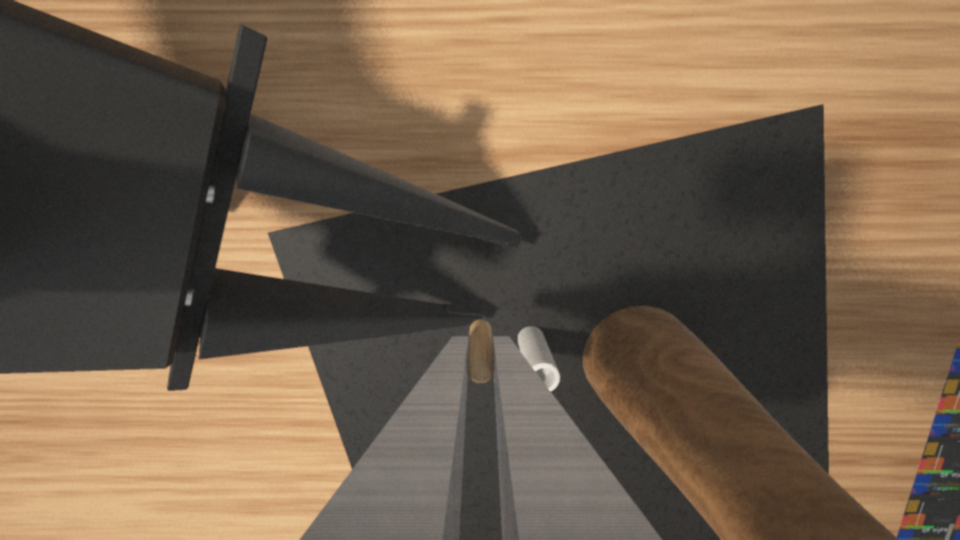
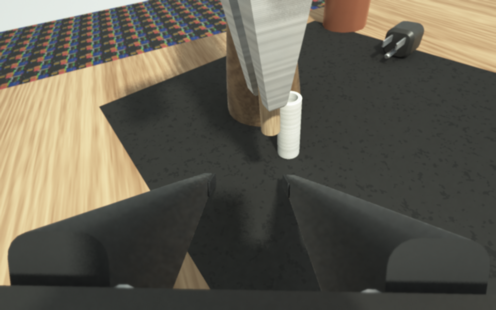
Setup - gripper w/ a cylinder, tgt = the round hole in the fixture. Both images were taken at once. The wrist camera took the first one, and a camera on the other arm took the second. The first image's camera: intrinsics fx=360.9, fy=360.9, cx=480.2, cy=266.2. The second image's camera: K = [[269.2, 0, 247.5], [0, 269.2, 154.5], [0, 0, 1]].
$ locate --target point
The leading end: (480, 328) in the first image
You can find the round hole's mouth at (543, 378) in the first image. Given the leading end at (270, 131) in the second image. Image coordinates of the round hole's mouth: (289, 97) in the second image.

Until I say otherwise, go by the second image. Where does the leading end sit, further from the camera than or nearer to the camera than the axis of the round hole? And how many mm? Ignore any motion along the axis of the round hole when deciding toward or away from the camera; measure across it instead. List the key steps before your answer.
The second image: leading end at (270, 131), round hole at (289, 97)
The first image: leading end at (480, 328), round hole at (543, 378)
Let g be the gap along the axis, d the offset away from the second image's camera, and s the offset to the right in the second image
s ≈ -10.1 mm
In the second image it looks -16.6 mm out along the axis: 0.84 g + 0.54 d + 0.02 s = -16.6
In the first image it looks -19.5 mm across the axis (right is positive): 0.68 d - 0.73 s = -19.5
Solving: g = 5.9 mm, d = -39.5 mm
Answer: 39.5 mm nearer
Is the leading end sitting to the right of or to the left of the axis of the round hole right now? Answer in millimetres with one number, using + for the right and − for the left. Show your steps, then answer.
Leading end at (270, 131), round hole at (289, 97)
Gap along the axis ≈ 5.6 mm
Pushed straight in, it lands at (271, 140)
Its miss has a component of 18.1 px to the left
Scale that way ≈ 1.8 px/mm
Offset = 18.1 / 1.8 = 10.1 mm
Answer: -10.1
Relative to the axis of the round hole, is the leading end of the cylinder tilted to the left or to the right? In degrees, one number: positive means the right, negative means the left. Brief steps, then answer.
Leading end at (270, 131)
10 mm back along its center line: (270, 115)
If it were straight, that would be at (270, 115)
The difference has a component of 0.0 px to the left
At about 2.13 px/mm, that's 0.0 / 2.13 = 0.0 mm
Its rear end leans asin(0.0 / 10) = 0° that way
Answer: 0
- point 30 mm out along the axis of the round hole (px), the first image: (556, 418)
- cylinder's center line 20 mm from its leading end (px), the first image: (480, 348)
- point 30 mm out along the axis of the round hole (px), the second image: (289, 49)
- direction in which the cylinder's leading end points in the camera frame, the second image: [0.09, 0.71, 0.69]
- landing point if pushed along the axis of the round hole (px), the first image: (480, 323)
